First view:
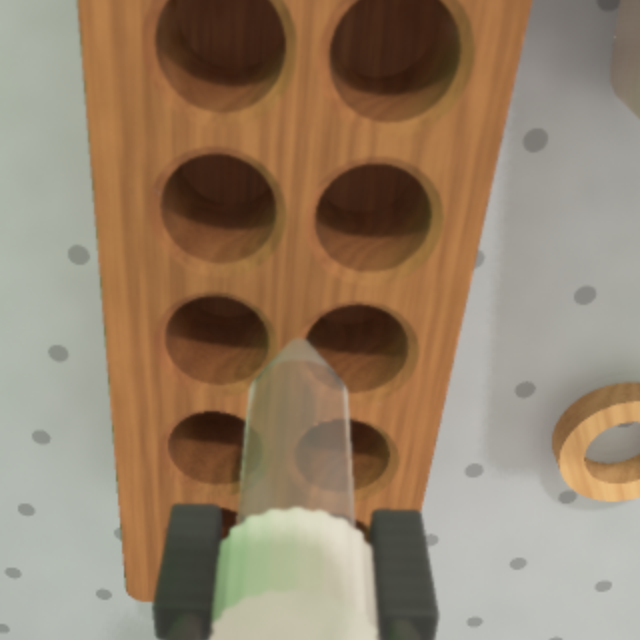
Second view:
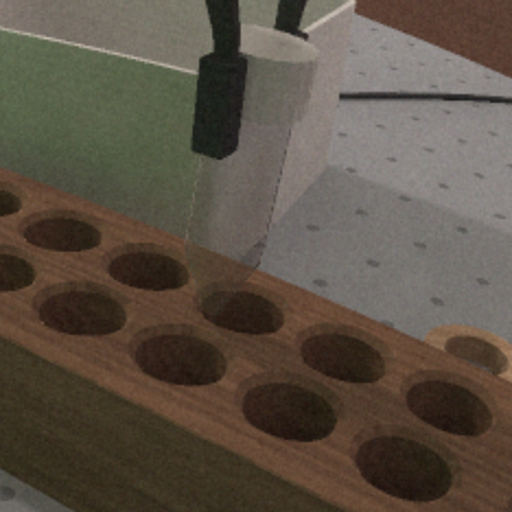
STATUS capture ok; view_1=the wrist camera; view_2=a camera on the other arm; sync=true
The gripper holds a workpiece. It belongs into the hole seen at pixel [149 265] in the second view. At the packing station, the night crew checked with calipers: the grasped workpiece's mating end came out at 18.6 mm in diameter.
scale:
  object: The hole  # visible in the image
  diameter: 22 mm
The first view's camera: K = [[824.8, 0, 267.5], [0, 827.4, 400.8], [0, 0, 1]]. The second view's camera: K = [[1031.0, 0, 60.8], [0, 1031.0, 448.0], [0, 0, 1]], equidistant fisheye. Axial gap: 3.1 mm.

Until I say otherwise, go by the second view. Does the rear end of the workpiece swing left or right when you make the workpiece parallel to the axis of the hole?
Left
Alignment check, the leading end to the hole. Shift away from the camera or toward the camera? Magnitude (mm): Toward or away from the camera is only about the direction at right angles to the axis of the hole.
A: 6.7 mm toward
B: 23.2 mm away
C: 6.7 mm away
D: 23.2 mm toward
B
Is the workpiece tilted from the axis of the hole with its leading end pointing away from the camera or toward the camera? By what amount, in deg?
Away, 1.4 deg
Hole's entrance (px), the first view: (373, 224)
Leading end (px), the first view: (298, 347)
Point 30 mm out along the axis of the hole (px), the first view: (386, 304)
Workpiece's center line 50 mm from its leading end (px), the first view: (295, 535)
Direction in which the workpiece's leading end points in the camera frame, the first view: [0.04, -0.63, 0.77]
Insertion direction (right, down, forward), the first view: [0.04, -0.59, 0.80]
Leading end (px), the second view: (210, 309)
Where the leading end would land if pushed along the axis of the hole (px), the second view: (208, 320)
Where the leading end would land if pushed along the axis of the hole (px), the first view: (298, 339)
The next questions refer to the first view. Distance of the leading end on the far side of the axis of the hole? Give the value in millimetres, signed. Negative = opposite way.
24.0
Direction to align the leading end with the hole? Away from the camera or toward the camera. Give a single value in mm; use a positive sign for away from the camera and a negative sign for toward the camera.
-24.0
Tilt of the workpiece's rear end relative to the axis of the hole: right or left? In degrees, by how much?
Left, 0.4 deg
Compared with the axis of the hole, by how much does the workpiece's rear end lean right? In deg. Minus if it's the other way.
-0.4
